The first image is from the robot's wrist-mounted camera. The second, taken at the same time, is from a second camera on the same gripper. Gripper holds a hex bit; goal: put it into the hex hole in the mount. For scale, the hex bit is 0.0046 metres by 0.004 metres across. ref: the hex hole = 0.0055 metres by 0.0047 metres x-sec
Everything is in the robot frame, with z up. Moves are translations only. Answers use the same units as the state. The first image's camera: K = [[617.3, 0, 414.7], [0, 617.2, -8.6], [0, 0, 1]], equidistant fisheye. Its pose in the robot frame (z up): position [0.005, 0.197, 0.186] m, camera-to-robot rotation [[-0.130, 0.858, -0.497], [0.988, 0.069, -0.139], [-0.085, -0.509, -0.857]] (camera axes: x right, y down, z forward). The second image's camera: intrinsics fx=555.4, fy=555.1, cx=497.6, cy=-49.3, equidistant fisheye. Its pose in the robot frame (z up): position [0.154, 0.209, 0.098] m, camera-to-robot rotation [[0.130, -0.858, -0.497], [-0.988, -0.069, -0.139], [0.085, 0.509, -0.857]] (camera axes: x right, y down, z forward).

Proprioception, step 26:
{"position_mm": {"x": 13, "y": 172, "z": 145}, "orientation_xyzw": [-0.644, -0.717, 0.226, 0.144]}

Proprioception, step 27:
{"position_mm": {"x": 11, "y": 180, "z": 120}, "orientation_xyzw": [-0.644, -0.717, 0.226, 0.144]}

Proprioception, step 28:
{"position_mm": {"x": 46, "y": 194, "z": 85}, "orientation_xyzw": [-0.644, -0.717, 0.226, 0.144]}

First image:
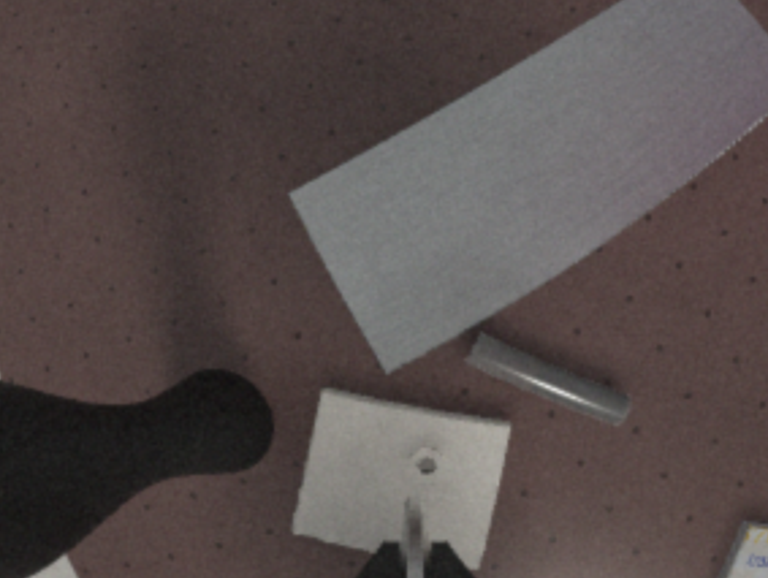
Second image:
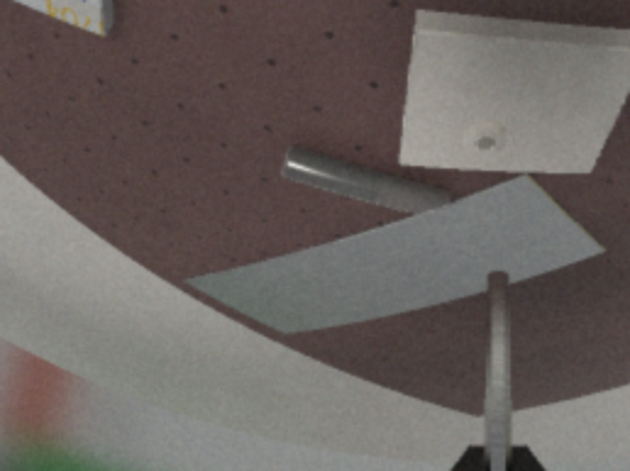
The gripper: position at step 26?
{"x": 13, "y": 172, "z": 145}

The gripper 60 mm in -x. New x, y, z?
{"x": -14, "y": 194, "z": 85}
